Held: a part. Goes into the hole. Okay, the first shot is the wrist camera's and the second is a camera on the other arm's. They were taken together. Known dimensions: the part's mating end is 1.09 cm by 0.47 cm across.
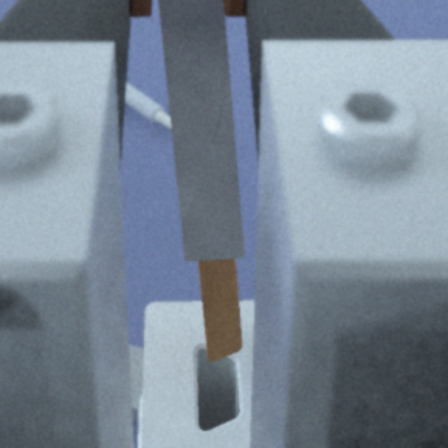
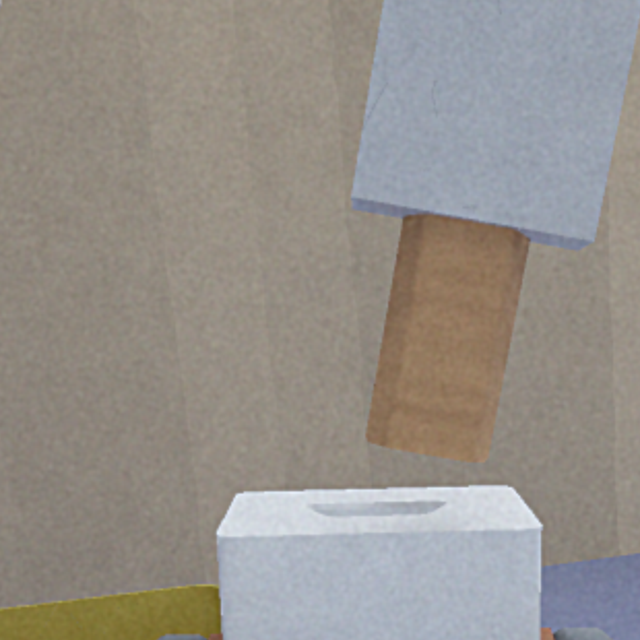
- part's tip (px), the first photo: [224, 331]
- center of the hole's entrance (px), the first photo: [217, 385]
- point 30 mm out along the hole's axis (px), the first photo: [220, 222]
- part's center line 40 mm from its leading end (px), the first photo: [199, 63]
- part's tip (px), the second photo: [427, 453]
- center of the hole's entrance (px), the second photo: [376, 508]
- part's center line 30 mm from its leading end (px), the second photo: [494, 87]
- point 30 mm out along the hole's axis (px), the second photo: [369, 144]
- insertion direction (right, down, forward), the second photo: [0.02, 0.96, 0.26]
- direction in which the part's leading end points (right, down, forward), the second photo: [-0.17, 0.97, 0.18]
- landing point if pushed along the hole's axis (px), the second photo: [427, 509]
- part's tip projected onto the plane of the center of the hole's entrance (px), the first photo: [223, 355]
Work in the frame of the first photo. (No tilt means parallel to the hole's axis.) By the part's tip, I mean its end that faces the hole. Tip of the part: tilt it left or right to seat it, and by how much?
Left by 5°
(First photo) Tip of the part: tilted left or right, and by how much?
Right by 5°
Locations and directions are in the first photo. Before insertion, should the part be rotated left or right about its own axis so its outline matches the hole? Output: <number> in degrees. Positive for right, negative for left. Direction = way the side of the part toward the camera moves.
1
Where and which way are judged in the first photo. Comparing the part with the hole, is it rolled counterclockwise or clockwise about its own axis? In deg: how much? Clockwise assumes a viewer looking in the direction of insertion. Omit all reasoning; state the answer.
clockwise, 1°
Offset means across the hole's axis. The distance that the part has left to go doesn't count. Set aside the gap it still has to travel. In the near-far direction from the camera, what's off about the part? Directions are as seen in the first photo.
It's too far from the camera.
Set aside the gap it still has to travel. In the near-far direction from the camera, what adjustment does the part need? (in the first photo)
Move it nearer the camera.
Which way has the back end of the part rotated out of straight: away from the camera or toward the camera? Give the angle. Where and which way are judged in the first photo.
Away from the camera, 11°
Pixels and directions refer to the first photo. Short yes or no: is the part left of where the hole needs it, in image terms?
No
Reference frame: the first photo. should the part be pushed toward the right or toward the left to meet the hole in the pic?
toward the left
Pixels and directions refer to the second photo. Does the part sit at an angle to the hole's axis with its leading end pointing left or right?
left
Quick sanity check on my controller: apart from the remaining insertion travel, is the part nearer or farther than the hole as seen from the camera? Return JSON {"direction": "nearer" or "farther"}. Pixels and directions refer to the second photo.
{"direction": "nearer"}
